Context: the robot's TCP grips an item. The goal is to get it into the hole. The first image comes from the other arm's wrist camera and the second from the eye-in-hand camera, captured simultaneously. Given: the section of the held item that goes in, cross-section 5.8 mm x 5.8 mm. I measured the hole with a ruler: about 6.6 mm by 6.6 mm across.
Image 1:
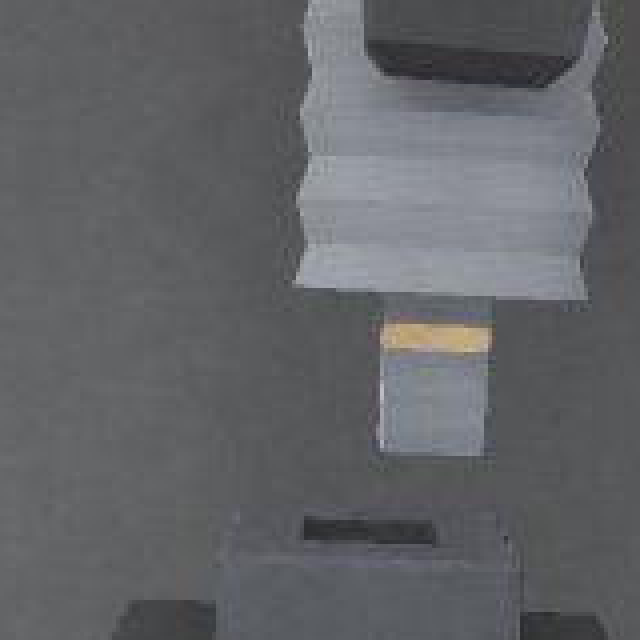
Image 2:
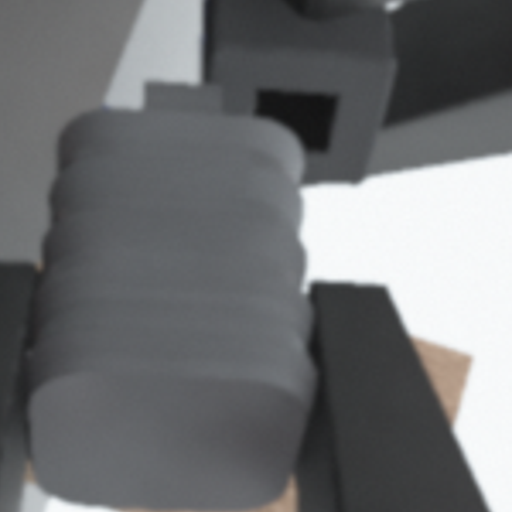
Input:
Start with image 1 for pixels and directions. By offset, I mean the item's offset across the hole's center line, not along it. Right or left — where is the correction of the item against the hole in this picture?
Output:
Left
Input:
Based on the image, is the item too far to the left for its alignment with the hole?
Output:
No
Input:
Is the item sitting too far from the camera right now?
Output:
Yes
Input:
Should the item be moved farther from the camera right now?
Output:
No
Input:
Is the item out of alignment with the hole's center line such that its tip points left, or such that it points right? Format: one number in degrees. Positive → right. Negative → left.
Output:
0
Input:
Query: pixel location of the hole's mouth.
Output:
(369, 529)
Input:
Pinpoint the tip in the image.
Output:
(428, 448)
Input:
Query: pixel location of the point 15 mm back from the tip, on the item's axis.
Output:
(441, 188)
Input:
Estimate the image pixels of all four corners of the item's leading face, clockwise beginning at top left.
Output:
(378, 439), (473, 443), (482, 456), (380, 452)
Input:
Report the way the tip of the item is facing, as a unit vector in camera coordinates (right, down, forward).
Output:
[-0.05, 0.99, 0.16]
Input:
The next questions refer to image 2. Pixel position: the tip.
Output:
(181, 109)
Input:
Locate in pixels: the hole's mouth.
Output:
(292, 122)
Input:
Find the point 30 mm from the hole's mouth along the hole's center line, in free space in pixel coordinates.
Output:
(310, 445)
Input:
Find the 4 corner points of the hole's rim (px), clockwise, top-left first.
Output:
(256, 89), (339, 95), (326, 154), (247, 149)
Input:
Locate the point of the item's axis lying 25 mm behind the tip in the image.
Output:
(168, 383)
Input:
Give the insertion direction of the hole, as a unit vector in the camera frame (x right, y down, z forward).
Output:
[-0.02, -0.71, 0.70]
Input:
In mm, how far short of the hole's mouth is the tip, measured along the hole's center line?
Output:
3.2 mm
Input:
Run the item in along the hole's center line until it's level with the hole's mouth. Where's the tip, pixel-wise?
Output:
(182, 81)
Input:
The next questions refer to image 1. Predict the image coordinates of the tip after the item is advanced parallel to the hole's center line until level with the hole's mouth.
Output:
(425, 502)
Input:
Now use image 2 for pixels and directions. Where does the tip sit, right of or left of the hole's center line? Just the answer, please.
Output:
Left
